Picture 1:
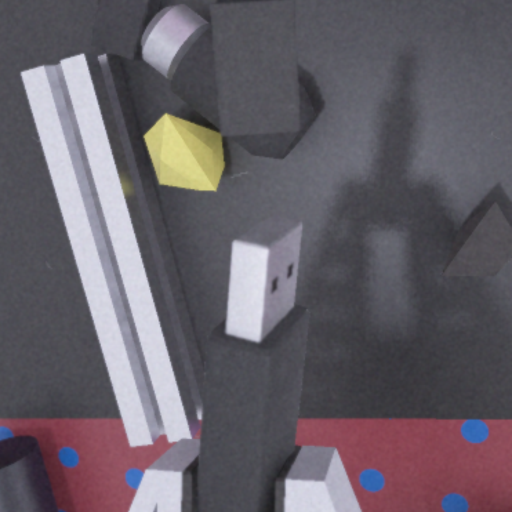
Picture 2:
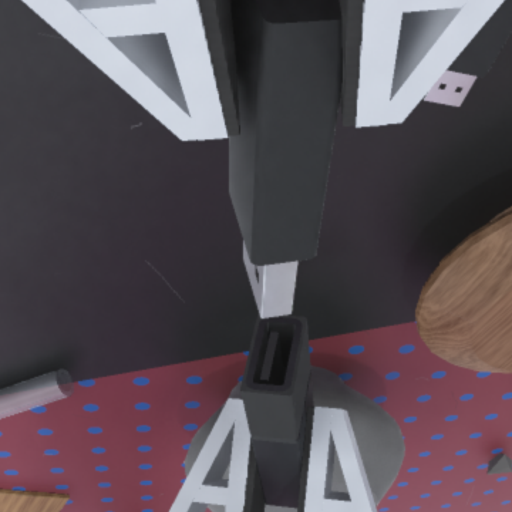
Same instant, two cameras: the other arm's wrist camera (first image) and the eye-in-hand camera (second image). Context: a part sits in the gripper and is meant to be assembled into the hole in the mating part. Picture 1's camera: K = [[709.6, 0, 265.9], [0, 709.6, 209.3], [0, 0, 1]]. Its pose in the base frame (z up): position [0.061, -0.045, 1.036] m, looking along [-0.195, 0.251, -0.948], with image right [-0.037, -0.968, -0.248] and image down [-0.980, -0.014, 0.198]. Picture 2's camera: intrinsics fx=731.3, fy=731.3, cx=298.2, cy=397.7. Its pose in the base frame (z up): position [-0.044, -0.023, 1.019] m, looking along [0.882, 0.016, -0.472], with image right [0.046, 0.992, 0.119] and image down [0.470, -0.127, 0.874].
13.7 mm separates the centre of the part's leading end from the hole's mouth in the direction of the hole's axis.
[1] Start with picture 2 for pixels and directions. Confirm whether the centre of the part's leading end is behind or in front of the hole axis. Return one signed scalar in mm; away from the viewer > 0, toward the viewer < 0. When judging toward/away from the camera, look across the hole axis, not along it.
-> 1.7
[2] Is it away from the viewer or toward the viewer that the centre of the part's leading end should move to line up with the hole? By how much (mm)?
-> 1.7 mm toward
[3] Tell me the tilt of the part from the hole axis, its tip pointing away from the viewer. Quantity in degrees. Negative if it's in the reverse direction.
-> 3
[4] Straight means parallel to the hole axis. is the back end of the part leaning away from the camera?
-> no
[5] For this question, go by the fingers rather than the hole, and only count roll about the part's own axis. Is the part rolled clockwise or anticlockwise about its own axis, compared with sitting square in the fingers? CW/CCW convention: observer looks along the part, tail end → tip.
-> anticlockwise
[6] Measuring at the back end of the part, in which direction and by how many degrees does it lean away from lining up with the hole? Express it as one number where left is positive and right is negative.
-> -8°
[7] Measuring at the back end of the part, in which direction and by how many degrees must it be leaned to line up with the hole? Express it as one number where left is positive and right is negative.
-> +8°
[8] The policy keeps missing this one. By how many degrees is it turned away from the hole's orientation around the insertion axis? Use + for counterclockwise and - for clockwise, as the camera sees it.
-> 24°
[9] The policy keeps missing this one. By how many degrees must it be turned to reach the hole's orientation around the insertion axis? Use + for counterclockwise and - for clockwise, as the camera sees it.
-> -24°
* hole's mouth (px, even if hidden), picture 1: (259, 120)
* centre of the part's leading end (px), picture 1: (269, 229)
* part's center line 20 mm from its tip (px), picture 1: (256, 376)
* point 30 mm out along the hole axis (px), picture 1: (275, 357)
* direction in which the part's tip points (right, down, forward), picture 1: [0.08, -0.95, -0.29]
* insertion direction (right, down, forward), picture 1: [-0.06, -0.95, -0.30]
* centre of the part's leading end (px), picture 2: (266, 285)
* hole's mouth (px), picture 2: (274, 352)
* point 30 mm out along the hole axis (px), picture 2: (254, 205)
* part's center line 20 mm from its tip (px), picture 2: (274, 175)
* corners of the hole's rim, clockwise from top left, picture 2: (266, 321), (295, 324), (283, 386), (252, 383)
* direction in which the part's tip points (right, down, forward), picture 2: [-0.09, 0.54, 0.84]
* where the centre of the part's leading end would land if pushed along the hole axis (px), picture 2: (274, 344)
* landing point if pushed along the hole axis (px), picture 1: (262, 117)
